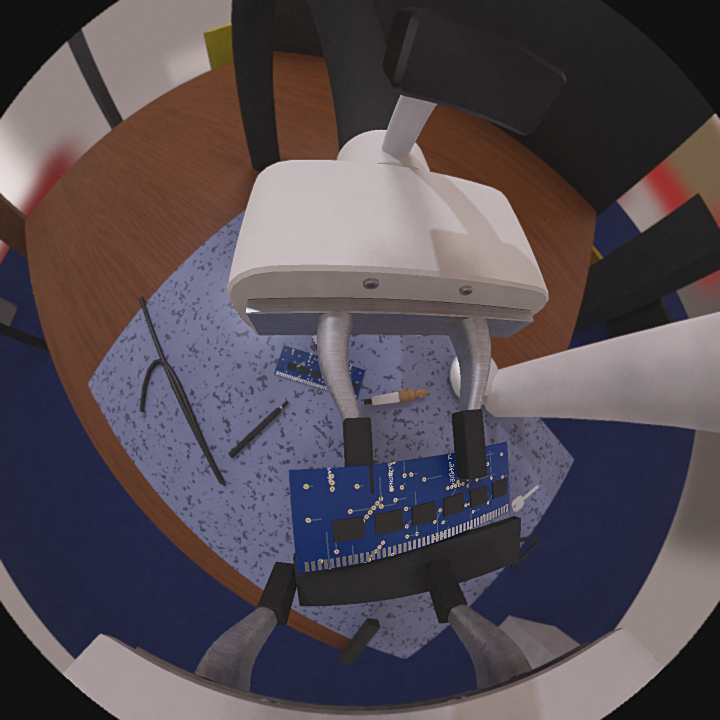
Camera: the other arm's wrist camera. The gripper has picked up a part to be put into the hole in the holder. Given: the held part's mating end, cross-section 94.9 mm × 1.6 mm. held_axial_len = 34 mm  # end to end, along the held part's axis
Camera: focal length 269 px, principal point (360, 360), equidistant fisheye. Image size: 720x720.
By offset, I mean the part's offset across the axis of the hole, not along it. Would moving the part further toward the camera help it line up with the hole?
No
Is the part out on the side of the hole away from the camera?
No
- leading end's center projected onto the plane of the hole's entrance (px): (428, 551)
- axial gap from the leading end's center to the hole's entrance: 3.4 mm
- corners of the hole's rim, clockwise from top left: (301, 554), (511, 517), (514, 519), (301, 557)
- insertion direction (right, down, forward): [0.05, 0.96, -0.28]
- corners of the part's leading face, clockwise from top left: (305, 570), (503, 512), (506, 512), (306, 572)
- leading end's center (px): (428, 544)
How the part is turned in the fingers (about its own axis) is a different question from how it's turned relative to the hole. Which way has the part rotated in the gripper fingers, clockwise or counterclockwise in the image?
Counterclockwise
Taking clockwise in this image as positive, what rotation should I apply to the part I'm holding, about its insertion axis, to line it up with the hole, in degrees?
+14°
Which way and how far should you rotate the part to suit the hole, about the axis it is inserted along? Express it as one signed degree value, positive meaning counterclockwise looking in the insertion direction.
-14°
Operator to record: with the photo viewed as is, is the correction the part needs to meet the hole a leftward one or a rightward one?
Leftward
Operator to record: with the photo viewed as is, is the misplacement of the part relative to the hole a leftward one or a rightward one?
Rightward
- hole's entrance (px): (420, 544)
